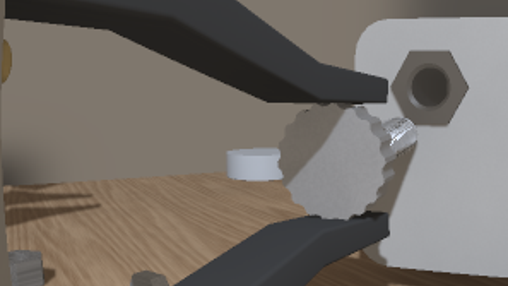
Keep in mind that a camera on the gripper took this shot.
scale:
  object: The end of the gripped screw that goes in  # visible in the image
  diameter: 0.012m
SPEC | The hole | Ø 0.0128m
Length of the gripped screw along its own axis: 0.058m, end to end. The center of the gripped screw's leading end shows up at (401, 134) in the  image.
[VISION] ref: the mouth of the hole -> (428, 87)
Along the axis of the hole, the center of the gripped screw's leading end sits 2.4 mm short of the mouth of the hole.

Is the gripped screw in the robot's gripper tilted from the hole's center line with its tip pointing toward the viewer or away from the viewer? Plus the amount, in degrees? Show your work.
If it were straight, the gripped screw would be seen about 24° from end-on
It's seen about 19° from end-on
Its tail end leans 24 - 19 = 5° toward the viewer, so its tip points away from the viewer
Final answer: 5° away

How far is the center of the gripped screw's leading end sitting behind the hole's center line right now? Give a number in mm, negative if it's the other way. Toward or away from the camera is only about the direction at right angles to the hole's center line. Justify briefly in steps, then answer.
Tip at (401, 134), hole at (428, 87)
Gap along the axis ≈ 2.4 mm
Pushed straight in, it lands at (404, 134)
Its miss has a component of 28.3 px away from the viewer
Scale that way ≈ 2.83 px/mm
Offset = 28.3 / 2.83 = 10.0 mm
Final answer: 10.0

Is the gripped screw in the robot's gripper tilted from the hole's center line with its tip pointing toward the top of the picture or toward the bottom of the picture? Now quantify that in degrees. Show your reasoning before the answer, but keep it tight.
Tip at (401, 134)
50 mm back along its center line: (342, 158)
If it were straight, that would be at (322, 148)
The difference has a component of 11.2 px toward the bottom of the picture
At about 3.99 px/mm, that's 11.2 / 3.99 = 2.8 mm
Its tail end leans asin(2.8 / 50) = 3° that way, so its tip points toward the top of the picture
Final answer: 3° up
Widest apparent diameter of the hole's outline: 40 px
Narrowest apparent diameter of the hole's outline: 36 px
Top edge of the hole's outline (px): (426, 67)
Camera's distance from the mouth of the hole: 21.1 cm
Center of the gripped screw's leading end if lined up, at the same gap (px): (425, 87)
